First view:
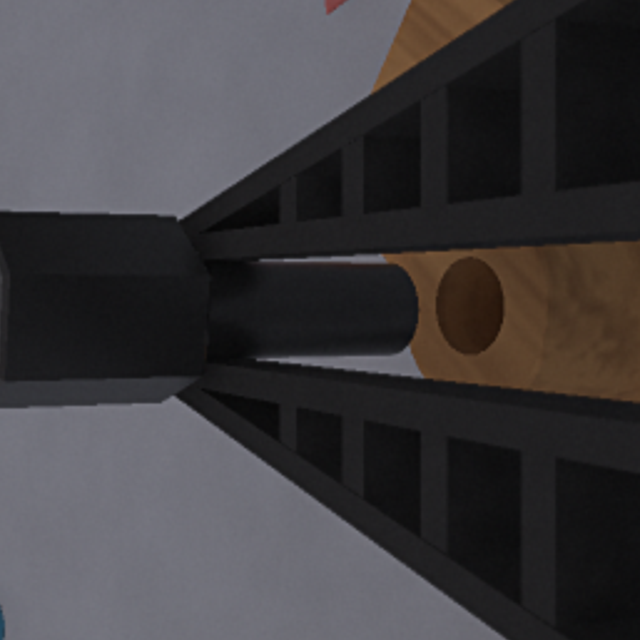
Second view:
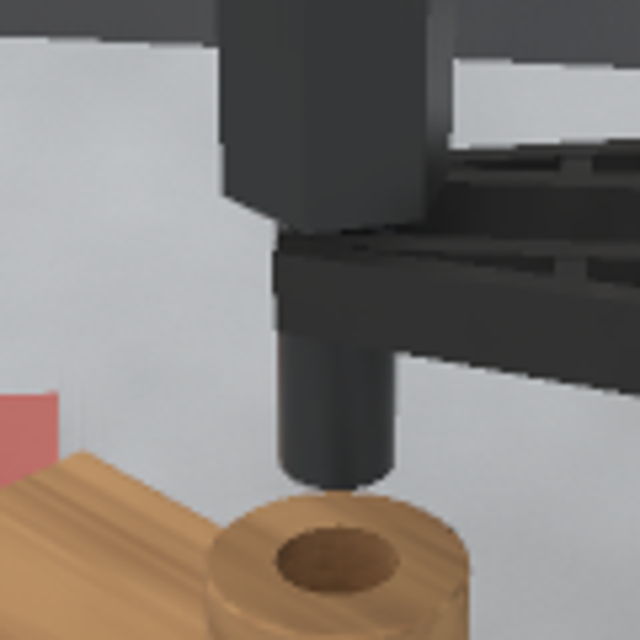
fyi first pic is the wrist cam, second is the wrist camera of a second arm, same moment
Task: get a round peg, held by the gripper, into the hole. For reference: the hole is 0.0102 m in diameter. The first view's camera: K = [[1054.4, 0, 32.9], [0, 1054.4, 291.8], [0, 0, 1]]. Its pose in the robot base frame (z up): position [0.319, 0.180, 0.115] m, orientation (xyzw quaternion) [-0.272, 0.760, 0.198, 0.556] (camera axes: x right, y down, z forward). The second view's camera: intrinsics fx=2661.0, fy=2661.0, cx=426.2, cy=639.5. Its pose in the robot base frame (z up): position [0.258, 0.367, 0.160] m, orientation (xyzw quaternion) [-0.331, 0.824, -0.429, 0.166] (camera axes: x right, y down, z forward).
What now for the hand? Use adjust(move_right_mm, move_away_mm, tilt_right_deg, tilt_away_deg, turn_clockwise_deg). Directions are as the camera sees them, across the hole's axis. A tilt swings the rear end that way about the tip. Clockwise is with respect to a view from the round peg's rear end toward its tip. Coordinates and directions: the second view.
adjust(-0.1, 0.3, -1, 0, 0)
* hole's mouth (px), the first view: (468, 306)
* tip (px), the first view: (388, 309)
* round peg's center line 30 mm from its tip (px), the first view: (112, 310)
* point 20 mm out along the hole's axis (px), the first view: (299, 306)
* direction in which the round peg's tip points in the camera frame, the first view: [0.95, 0.00, 0.31]
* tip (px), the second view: (336, 459)
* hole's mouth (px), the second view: (337, 560)
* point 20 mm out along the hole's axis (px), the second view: (334, 347)
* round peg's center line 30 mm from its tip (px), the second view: (337, 113)
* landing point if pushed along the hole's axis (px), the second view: (338, 561)
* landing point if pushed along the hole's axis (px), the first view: (469, 308)
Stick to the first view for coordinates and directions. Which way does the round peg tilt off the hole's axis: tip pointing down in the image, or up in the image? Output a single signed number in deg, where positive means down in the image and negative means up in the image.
0
